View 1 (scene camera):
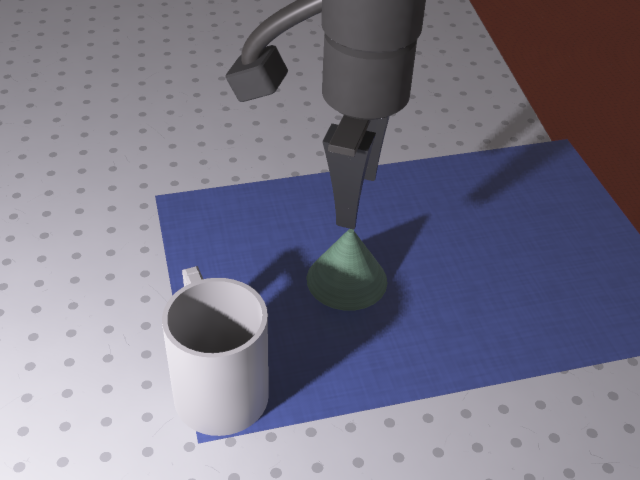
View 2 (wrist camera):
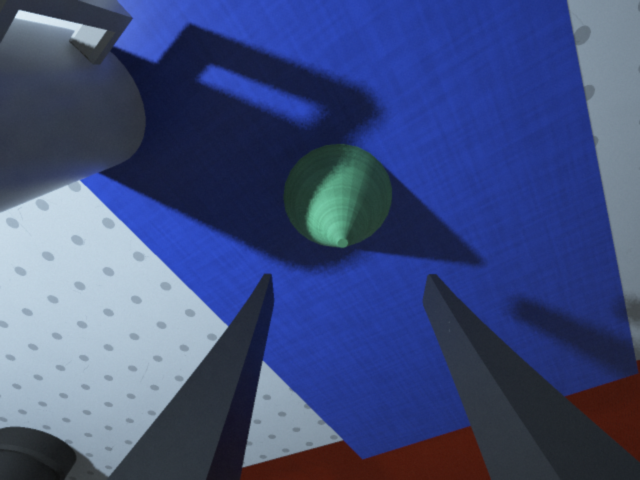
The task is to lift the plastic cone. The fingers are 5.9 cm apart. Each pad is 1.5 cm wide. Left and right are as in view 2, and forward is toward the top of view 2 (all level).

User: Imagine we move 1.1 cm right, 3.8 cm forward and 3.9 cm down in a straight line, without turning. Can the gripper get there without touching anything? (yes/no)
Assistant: yes
